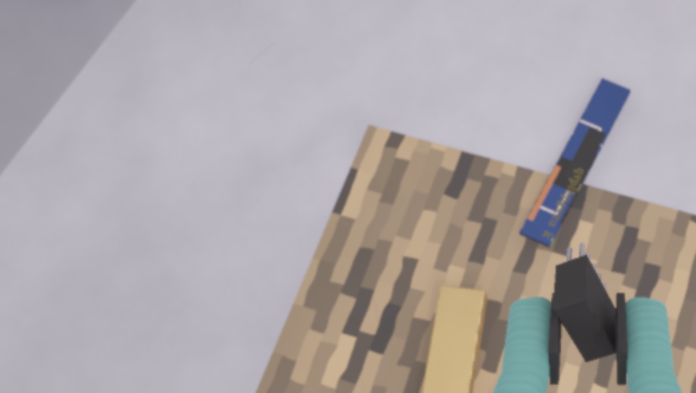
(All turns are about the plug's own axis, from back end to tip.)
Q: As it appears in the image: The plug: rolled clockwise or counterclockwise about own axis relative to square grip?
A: Counterclockwise
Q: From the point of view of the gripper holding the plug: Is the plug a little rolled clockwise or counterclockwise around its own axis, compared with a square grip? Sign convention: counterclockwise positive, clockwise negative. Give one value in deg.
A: 24
